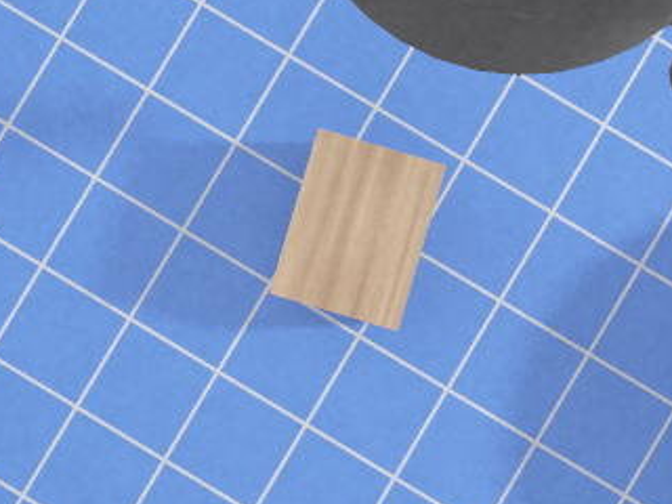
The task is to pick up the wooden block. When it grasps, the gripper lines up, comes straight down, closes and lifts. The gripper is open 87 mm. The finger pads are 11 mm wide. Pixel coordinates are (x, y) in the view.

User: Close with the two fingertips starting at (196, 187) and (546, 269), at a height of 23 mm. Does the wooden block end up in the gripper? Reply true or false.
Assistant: true
